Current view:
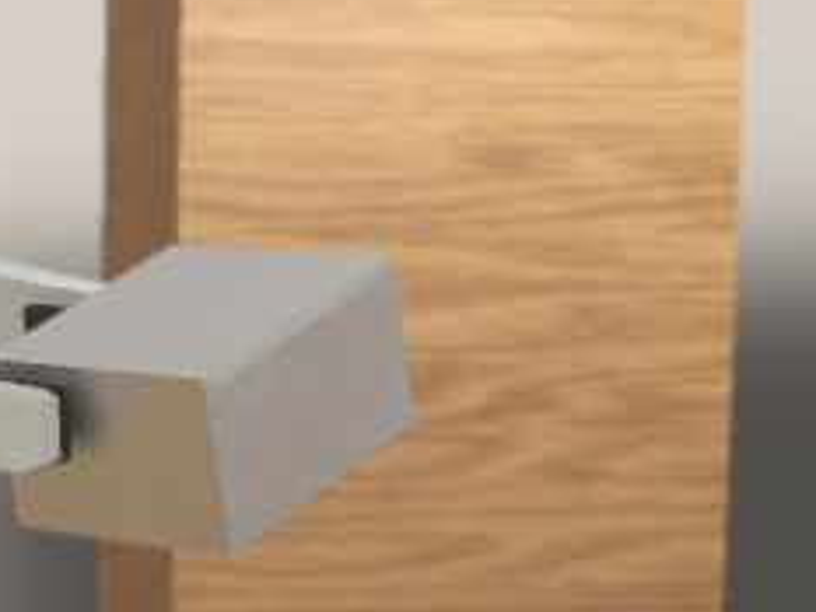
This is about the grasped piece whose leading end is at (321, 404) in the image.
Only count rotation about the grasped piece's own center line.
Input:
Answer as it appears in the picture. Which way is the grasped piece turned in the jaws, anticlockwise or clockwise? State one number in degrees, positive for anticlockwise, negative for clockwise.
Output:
12
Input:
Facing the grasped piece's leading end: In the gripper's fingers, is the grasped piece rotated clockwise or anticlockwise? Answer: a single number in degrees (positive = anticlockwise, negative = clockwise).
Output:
12
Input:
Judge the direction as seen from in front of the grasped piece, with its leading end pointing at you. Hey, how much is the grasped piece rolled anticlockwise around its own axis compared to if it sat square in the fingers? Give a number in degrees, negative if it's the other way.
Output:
12
